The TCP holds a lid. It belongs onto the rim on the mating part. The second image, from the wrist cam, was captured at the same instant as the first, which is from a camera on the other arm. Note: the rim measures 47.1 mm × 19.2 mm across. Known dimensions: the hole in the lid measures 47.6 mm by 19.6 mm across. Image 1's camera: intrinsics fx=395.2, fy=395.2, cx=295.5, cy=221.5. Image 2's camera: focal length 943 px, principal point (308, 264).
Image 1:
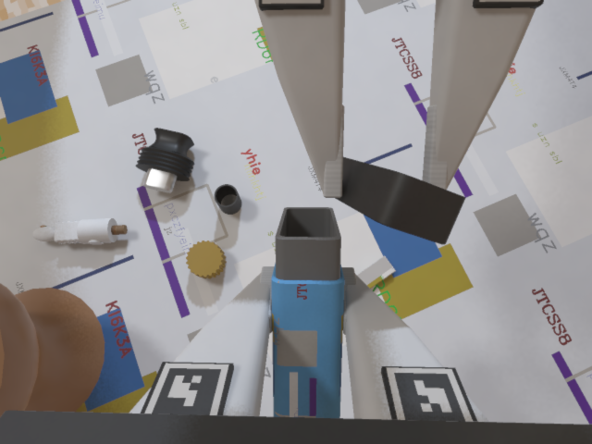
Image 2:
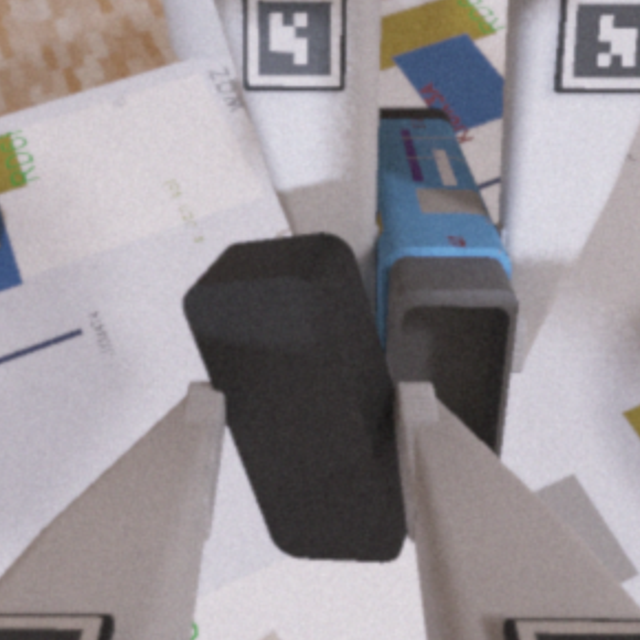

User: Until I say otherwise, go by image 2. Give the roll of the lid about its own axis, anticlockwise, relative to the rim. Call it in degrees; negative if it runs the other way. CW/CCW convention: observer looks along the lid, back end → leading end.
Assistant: +17
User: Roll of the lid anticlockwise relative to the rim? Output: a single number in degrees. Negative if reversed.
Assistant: +17
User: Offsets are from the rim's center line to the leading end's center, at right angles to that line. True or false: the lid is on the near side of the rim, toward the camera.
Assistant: True
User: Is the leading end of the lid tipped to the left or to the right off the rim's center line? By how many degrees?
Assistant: Right, 20°
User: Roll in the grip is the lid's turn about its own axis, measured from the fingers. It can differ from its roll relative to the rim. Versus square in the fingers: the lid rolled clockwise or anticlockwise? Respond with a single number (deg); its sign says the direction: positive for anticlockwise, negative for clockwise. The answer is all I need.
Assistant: +18
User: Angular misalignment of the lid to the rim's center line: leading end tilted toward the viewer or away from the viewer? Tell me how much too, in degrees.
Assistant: Toward, 1°
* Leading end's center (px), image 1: (374, 213)
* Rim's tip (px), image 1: (308, 220)
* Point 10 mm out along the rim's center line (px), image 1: (308, 191)
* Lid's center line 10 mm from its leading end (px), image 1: (386, 183)
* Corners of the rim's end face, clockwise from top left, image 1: (284, 206), (332, 207), (342, 240), (274, 239)
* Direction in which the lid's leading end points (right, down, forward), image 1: [-0.34, 0.93, 0.16]
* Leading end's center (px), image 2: (325, 378)
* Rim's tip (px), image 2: (447, 416)
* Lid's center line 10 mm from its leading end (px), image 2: (303, 417)
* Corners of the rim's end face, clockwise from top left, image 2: (396, 289), (520, 290), (492, 527), (384, 526)
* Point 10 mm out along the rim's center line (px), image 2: (456, 453)
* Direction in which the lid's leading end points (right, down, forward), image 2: [0.34, -0.47, 0.81]
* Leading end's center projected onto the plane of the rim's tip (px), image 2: (325, 362)
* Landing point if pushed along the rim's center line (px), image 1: (373, 228)
